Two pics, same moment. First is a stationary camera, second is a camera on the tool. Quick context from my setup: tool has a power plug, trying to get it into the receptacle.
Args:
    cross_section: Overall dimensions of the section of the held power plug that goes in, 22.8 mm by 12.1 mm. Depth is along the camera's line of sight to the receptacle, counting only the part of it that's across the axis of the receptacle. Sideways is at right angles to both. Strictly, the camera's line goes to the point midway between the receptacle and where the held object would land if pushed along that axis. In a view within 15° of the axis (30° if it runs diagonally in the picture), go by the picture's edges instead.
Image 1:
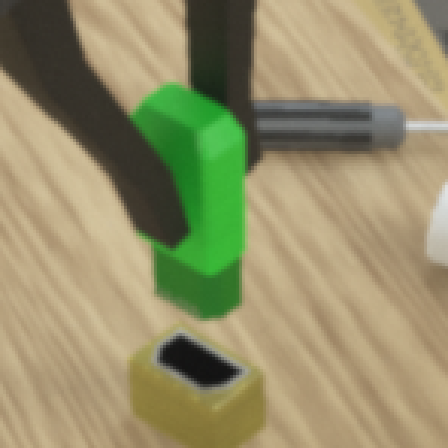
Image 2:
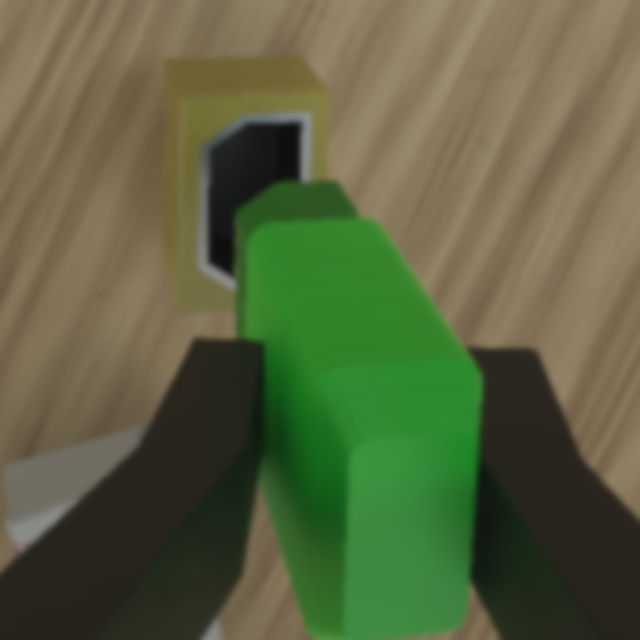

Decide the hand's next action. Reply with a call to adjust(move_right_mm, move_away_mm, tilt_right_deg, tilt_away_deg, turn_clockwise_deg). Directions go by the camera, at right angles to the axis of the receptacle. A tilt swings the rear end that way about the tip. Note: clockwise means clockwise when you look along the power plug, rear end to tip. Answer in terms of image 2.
adjust(0.0, -0.1, 0, 0, 0)
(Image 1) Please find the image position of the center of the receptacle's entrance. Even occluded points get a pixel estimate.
(196, 363)
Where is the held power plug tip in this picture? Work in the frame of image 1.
(193, 297)
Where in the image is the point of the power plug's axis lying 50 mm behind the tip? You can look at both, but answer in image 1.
(186, 136)
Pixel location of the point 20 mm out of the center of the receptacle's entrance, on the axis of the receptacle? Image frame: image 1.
(193, 305)
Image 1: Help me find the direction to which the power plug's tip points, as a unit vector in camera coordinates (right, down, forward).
[-0.03, 0.65, 0.76]
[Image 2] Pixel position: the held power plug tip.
(284, 270)
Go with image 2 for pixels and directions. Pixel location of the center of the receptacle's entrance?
(254, 204)
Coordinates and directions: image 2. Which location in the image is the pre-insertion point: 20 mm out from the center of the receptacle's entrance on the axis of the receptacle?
(280, 261)
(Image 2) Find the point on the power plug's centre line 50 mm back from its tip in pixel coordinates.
(384, 483)
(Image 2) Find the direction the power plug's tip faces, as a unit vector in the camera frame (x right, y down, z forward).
[-0.27, -0.23, 0.94]
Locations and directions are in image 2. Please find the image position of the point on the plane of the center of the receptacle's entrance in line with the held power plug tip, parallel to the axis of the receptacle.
(254, 205)
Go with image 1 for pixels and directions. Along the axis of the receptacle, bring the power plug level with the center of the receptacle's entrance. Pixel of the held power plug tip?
(196, 364)
